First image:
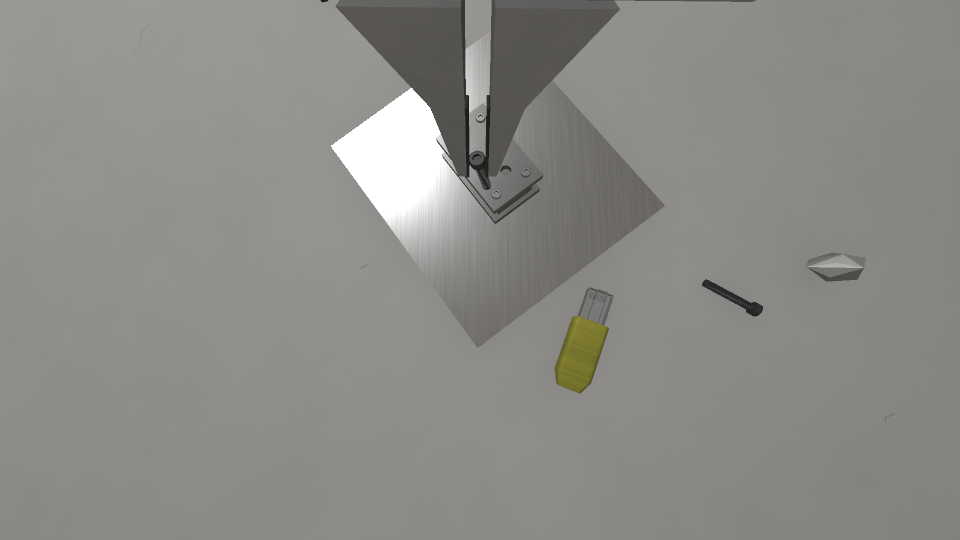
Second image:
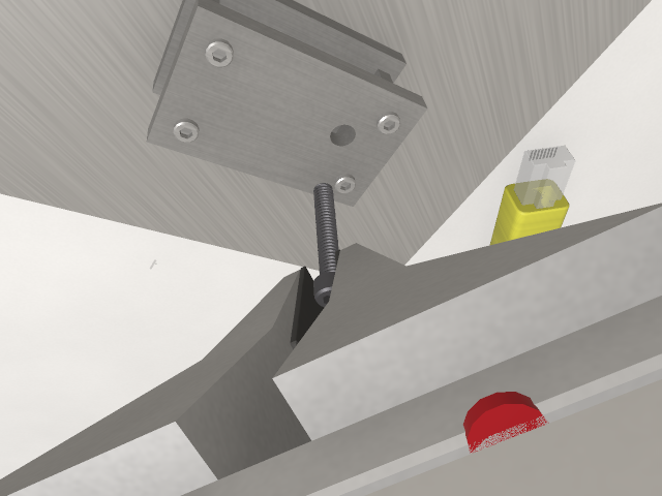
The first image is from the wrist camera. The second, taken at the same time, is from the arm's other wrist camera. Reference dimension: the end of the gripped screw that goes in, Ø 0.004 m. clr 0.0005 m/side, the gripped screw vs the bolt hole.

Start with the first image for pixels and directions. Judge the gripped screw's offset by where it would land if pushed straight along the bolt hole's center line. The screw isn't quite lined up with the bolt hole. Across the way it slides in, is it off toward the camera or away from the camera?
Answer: toward
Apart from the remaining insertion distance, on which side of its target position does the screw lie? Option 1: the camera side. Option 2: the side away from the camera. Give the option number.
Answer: 1
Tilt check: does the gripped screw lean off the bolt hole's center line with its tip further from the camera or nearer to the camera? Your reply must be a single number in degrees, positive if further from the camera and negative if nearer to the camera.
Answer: -1
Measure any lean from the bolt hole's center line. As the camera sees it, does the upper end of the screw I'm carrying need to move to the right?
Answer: Yes
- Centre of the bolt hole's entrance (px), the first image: [505, 170]
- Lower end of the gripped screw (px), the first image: [486, 186]
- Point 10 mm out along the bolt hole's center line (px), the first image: [505, 160]
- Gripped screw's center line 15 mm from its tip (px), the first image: [481, 171]
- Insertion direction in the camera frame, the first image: [0.07, 0.15, 0.99]
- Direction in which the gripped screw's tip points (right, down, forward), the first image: [0.16, 0.16, 0.97]
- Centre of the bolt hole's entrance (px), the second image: [342, 135]
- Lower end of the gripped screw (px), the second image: [323, 189]
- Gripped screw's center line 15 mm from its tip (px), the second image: [328, 246]
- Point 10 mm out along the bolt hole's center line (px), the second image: [352, 169]
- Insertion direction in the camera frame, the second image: [-0.15, -0.74, 0.65]
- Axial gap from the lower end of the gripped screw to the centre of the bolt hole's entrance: 2.7 mm
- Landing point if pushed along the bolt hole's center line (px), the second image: [321, 180]
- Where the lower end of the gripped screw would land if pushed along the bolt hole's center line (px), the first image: [487, 188]
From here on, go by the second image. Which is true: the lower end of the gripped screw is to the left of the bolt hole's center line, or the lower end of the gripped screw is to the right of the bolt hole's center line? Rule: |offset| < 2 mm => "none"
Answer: Left
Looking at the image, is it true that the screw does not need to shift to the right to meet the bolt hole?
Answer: No
